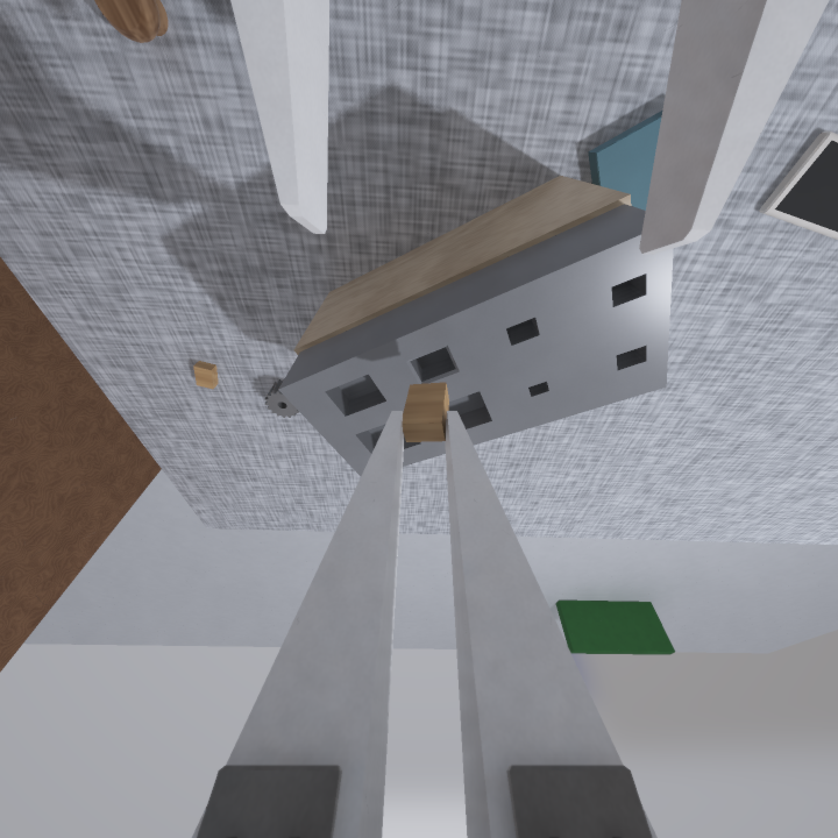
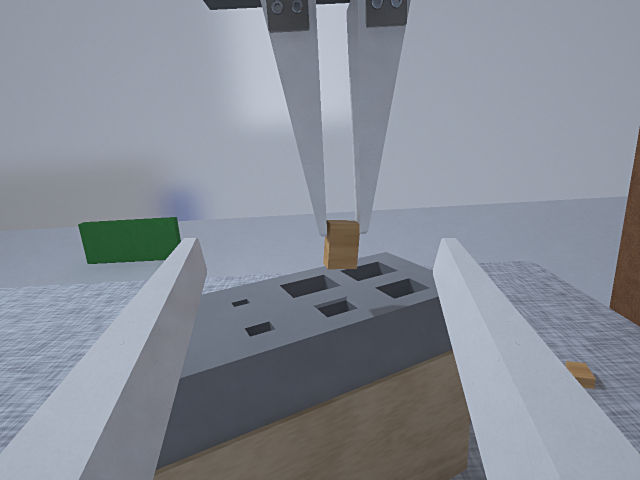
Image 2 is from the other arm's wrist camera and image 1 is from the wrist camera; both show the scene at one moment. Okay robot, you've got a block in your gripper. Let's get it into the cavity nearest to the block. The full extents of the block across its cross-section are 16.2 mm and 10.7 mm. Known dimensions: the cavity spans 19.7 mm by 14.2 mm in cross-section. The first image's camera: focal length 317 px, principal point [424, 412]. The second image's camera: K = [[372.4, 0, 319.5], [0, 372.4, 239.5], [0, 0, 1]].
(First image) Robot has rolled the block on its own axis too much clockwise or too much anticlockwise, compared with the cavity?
clockwise
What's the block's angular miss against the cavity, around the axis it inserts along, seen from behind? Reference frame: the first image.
15 degrees clockwise
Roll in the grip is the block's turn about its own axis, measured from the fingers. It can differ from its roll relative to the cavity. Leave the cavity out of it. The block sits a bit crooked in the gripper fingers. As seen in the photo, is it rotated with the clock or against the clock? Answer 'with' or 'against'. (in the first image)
against
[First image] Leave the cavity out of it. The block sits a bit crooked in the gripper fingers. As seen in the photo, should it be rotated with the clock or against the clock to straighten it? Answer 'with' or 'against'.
with
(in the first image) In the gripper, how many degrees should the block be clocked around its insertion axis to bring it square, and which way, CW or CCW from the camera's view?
10° CW
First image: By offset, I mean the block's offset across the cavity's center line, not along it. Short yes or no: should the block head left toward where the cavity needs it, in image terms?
No
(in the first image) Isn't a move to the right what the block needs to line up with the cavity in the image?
Yes
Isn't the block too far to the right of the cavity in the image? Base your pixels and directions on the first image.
No
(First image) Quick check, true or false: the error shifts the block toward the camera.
True
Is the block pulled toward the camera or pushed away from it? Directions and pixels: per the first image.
pulled
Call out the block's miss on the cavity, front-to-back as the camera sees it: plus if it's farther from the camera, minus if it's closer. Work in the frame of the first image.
-2.5 mm
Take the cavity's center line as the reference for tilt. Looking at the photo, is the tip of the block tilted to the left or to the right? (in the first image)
To the right.
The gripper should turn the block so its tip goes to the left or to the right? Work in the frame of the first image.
So the tip goes to the left.
